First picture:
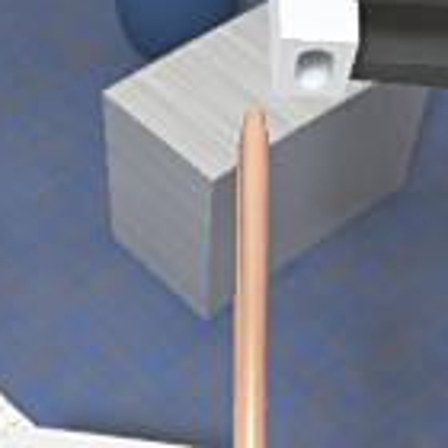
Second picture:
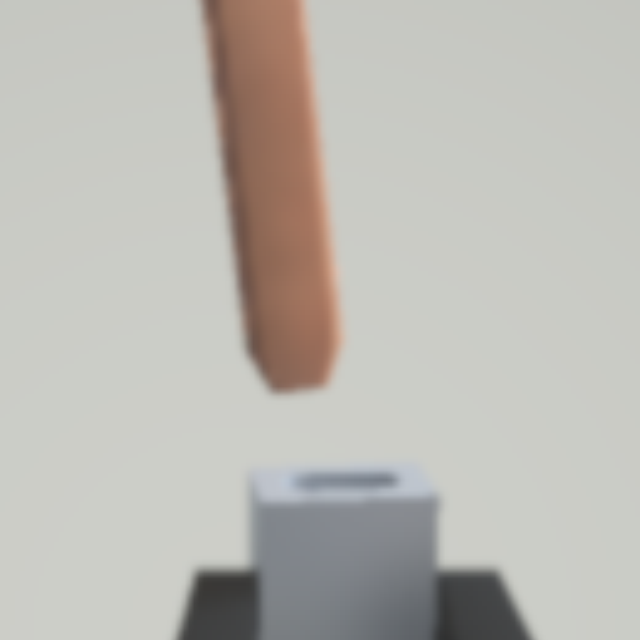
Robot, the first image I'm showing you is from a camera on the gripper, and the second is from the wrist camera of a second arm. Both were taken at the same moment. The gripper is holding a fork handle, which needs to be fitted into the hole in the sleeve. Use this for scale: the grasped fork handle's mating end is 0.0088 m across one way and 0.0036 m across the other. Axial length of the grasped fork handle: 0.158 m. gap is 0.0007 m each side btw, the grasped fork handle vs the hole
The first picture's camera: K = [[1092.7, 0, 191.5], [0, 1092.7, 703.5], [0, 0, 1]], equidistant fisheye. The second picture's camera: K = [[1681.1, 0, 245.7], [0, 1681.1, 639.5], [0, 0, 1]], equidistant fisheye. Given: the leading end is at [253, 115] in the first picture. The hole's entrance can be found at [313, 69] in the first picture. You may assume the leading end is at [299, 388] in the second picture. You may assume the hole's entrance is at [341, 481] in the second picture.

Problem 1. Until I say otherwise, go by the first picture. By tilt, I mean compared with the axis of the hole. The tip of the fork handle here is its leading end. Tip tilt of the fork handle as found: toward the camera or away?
As found, the tip is tilted 6° toward the camera.
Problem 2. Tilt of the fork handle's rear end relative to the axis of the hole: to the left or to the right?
left
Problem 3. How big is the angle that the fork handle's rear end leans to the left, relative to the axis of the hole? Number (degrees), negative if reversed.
2
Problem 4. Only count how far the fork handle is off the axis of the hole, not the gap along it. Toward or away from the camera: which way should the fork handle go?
Toward the camera
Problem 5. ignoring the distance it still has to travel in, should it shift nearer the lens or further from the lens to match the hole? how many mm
nearer the lens, 2 mm
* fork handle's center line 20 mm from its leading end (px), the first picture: [252, 253]
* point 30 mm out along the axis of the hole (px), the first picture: [321, 269]
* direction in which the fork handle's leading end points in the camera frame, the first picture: [0.02, -0.99, -0.14]
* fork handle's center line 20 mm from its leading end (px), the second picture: [273, 166]
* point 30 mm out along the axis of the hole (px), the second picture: [343, 130]
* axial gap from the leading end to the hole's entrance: 6 mm
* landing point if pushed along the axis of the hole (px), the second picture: [299, 455]
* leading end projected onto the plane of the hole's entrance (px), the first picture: [252, 76]
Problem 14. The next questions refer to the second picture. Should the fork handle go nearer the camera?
Yes
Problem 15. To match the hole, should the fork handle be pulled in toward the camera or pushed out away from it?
Pulled in
